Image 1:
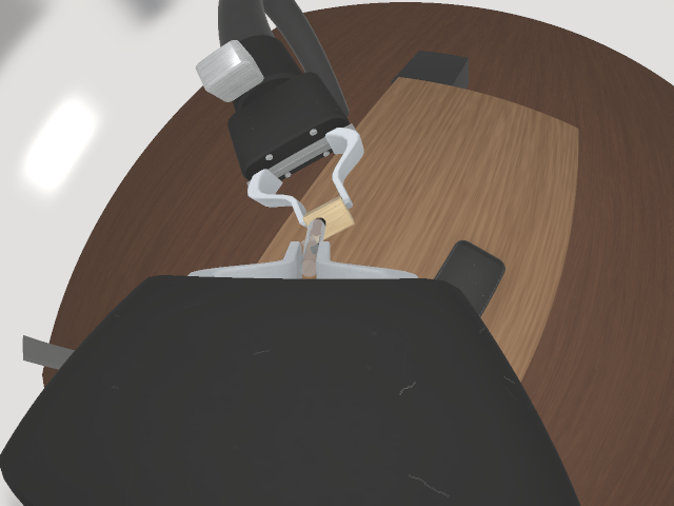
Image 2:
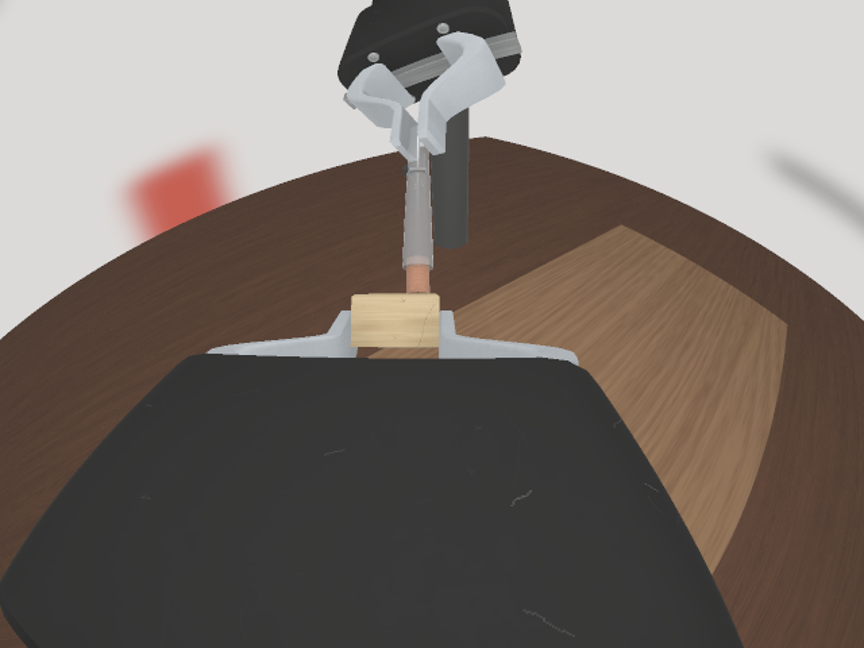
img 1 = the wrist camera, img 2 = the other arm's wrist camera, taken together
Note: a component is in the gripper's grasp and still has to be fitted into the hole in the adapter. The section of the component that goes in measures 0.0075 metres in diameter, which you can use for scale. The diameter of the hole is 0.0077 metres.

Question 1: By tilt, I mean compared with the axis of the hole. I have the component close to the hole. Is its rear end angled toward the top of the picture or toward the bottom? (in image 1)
Bottom
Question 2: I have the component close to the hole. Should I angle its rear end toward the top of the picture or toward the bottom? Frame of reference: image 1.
Top
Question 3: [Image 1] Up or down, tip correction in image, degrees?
Down 2°
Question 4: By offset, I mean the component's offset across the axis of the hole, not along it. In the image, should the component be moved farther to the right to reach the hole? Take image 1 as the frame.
Yes
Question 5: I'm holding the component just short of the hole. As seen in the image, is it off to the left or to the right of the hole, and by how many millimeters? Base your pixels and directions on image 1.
To the left, 1.4 mm
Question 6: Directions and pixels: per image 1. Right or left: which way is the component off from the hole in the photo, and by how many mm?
Left, 1.4 mm
